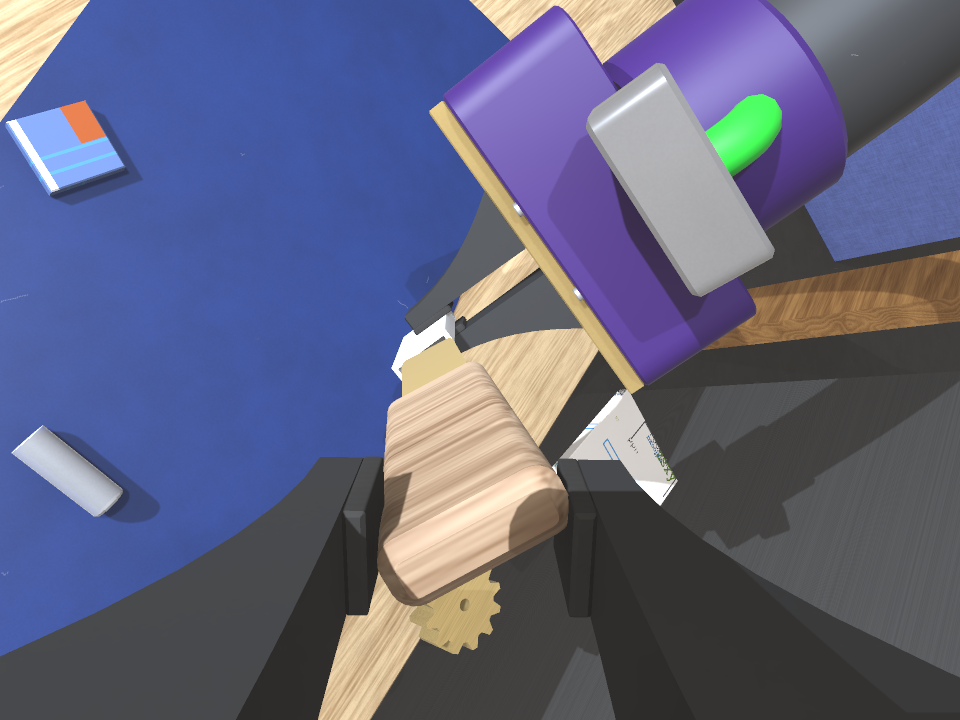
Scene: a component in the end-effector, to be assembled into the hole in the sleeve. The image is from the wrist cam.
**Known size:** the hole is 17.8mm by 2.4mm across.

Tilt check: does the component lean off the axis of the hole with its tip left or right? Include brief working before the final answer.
Tip at (427, 350)
50 mm back along its center line: (436, 383)
If it were straight, that would be at (418, 397)
The difference has a component of 18.2 px right
At about 4.31 px/mm, that's 18.2 / 4.31 = 4.2 mm
Its back end leans asin(4.2 / 50) = 5° that way, so its tip points left
So: Left
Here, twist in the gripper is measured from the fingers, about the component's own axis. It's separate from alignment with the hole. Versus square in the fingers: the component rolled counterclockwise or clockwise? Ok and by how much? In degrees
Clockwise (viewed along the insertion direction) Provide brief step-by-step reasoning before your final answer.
Across its tip, its midline runs from (405, 362) to (449, 338)
Square in the fingers, that would run from (402, 350) to (452, 350)
So it's rolled about 28° counterclockwise
So: Counterclockwise, 28 degrees
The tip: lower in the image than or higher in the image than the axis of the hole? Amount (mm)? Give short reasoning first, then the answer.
Tip at (427, 350), hole at (423, 355)
Gap along the axis ≈ 3.1 mm
Pushed straight in, it lands at (427, 348)
Its miss has a component of 7.2 px up in the image
Scale that way ≈ 3.15 px/mm
Offset = 7.2 / 3.15 = 2.3 mm
So: Higher, 2.3 mm
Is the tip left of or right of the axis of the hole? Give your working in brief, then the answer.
Tip at (427, 350), hole at (423, 355)
Gap along the axis ≈ 3.1 mm
Pushed straight in, it lands at (427, 348)
Its miss has a component of 5.0 px right
Scale that way ≈ 3.24 px/mm
Offset = 5.0 / 3.24 = 1.5 mm
So: Right
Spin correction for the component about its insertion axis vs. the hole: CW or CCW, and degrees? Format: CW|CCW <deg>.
CCW 10
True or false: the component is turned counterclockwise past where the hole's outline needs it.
False
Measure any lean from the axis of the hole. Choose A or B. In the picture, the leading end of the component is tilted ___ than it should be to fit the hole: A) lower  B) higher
A
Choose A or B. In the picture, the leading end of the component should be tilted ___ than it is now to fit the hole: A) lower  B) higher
B
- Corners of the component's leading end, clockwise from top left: (404, 361), (449, 337), (450, 339), (405, 363)
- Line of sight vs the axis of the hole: 13 degrees
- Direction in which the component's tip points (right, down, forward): [-0.12, -0.17, 0.98]
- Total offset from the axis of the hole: 2.7 mm
